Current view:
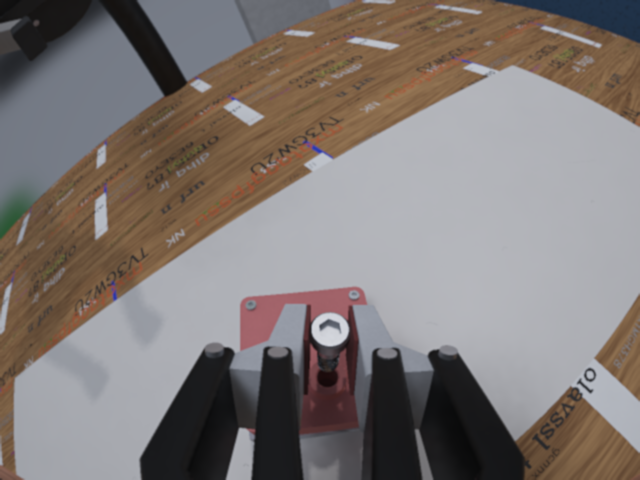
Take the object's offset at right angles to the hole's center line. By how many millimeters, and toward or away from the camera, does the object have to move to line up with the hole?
2.8 mm toward the camera.
